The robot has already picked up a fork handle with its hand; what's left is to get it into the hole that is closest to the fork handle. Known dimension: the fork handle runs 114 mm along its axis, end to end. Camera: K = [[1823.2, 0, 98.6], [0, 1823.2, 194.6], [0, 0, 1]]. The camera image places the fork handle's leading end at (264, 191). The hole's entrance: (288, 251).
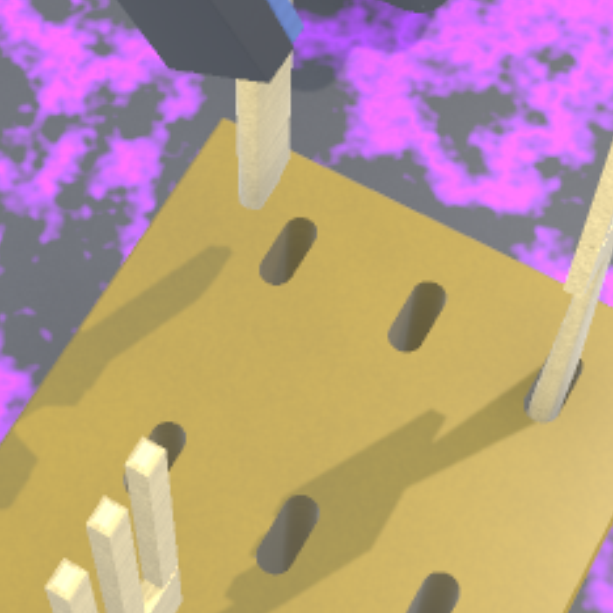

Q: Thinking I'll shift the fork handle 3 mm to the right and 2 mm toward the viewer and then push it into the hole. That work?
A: Not yet. Swing the fork handle's rear end 5 degrees away from the viewer, pivoting on its leading end. Then make that move, and slide it straight in.
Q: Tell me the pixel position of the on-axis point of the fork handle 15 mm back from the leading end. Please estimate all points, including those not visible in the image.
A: (264, 136)
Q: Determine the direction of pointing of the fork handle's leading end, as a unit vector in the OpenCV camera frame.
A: [0.08, 0.41, 0.91]
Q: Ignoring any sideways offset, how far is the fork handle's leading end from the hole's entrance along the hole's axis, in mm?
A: 12 mm
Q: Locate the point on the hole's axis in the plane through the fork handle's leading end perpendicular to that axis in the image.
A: (290, 203)
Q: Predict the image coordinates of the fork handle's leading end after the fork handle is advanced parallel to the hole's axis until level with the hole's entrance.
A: (263, 238)
